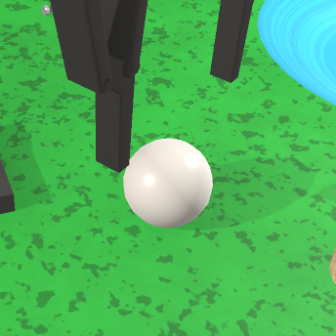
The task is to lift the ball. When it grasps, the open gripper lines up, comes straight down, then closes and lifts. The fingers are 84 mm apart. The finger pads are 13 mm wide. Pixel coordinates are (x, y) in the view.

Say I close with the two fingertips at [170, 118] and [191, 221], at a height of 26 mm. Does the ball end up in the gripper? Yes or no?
Yes
